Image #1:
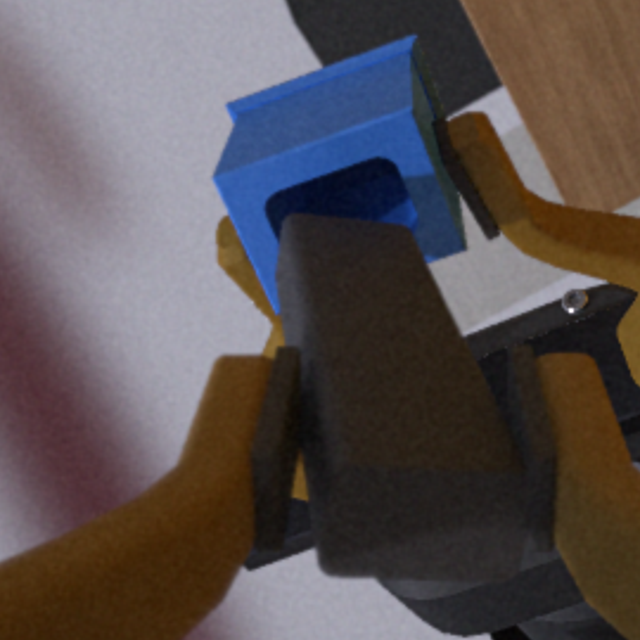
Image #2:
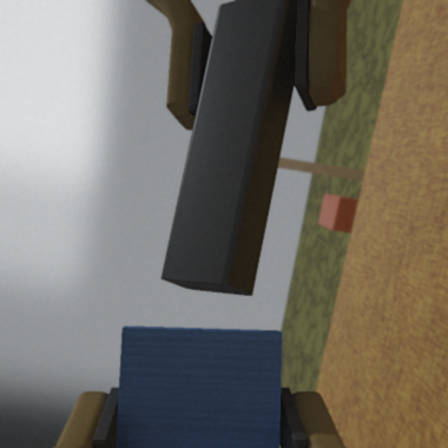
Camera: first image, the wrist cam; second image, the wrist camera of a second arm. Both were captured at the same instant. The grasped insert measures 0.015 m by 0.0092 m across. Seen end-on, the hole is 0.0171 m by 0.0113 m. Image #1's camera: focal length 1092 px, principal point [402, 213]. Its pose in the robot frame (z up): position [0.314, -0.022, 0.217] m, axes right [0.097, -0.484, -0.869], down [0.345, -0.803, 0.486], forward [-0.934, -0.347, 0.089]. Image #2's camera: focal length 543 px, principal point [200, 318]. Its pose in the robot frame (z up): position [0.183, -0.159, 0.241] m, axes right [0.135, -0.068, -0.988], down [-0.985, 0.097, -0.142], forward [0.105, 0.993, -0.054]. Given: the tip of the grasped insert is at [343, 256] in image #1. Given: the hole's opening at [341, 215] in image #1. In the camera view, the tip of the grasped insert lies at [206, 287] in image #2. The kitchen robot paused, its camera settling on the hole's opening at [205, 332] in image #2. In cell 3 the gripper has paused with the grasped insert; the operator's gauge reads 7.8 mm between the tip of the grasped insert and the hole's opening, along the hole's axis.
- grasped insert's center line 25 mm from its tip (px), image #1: [375, 356]
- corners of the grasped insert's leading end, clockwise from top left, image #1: [284, 211], [414, 225], [400, 298], [273, 287]
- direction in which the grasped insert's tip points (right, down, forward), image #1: [-0.17, -0.33, 0.93]
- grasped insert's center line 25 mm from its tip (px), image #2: [234, 150]
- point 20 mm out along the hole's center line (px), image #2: [209, 221]
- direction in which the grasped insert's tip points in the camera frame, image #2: [-0.20, 0.98, -0.08]
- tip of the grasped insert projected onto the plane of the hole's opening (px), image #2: [204, 331]
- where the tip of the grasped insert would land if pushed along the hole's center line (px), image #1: [346, 229]
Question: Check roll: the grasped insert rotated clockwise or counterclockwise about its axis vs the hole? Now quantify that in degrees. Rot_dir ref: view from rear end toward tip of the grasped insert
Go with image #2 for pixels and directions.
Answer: 30.3° clockwise
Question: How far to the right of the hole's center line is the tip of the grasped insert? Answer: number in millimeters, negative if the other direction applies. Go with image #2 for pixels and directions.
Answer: -0.2
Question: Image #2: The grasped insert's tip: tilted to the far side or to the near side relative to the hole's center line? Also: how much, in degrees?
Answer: 1.0° to the far side
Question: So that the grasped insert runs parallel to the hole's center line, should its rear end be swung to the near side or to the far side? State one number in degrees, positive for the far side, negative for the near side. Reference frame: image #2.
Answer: 1.0
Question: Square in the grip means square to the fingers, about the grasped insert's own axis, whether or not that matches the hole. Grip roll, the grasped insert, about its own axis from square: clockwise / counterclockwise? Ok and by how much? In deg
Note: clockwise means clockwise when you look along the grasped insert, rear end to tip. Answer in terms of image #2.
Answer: 9.8° clockwise
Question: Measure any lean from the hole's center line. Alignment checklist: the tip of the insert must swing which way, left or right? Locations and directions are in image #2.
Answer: right
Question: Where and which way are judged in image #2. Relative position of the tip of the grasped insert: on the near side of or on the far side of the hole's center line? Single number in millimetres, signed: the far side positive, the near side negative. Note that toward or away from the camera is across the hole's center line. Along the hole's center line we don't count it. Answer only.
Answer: -1.8
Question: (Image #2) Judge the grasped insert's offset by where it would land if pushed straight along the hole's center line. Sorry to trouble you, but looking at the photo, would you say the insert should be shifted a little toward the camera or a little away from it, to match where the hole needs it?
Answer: away
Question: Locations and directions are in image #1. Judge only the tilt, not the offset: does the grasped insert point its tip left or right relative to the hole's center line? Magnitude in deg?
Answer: 8.6° left
